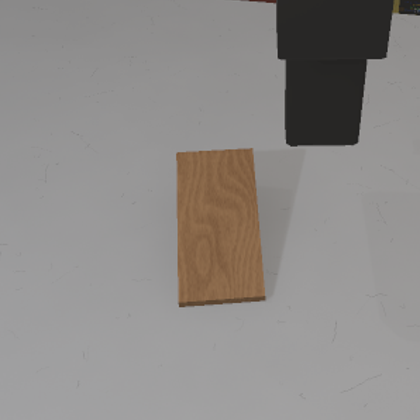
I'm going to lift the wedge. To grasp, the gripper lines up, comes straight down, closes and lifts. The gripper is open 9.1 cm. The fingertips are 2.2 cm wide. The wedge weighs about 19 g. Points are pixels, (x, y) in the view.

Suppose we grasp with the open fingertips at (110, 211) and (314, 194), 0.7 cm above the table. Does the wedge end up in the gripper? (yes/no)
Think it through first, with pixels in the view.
Way in: clear.
The fingers overlap it by 1.4 cm from their tips.
Width at the pads: 3.3 cm
Once gripped, the pads press on it head-on.
Weight: about 19 g
Center of mass: (218, 213), 0.9 cm horizontally from the middle of where it's gripped
The pads can hold that.
Answer: yes
